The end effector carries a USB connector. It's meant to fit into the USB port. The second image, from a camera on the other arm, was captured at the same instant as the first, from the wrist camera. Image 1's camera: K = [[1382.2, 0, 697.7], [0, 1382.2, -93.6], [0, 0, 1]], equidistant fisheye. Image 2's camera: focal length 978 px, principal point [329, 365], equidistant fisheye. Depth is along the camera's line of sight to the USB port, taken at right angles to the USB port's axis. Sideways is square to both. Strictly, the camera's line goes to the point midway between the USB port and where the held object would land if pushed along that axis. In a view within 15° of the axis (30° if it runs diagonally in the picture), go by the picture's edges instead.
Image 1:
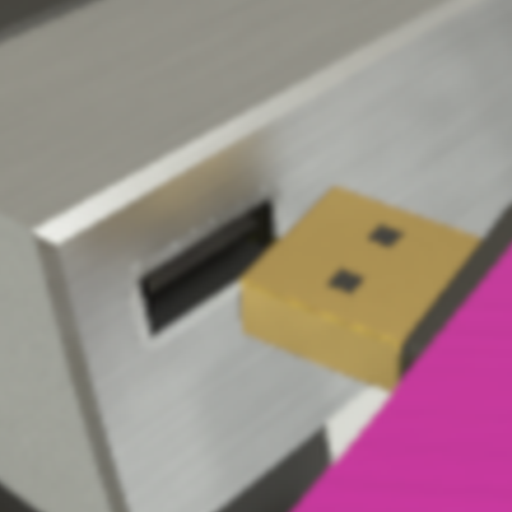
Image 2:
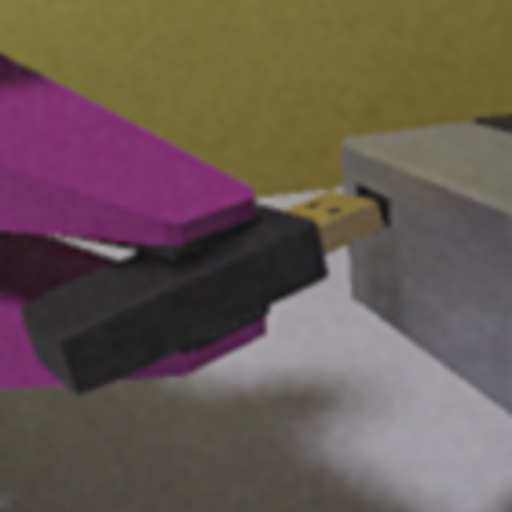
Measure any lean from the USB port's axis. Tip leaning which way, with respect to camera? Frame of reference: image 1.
Toward the camera.

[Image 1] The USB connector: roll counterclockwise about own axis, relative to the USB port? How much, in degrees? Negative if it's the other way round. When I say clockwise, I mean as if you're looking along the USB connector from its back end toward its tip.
0

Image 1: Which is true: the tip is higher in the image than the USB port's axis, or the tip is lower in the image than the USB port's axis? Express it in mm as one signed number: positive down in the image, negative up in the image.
-3

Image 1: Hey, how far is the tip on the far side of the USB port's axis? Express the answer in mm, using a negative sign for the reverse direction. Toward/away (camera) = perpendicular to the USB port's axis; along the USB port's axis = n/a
+2
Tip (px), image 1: [287, 255]
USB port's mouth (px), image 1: [211, 265]
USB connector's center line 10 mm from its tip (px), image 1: [426, 308]
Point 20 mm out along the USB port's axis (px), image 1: [455, 376]
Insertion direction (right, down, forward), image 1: [-0.88, -0.17, 0.45]
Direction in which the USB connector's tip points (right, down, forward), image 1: [-0.95, -0.25, 0.20]
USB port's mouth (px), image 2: [373, 204]
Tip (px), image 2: [356, 208]
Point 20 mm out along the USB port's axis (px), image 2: [250, 226]
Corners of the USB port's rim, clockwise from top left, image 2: [355, 182], [389, 197], [391, 228], [357, 210]
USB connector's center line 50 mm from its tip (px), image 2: [54, 347]
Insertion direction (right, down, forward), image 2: [0.92, -0.21, 0.33]
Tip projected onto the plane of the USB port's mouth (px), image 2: [381, 204]
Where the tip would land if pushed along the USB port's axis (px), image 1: [242, 235]

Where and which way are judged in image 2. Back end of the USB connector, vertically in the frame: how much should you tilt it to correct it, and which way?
12°, up
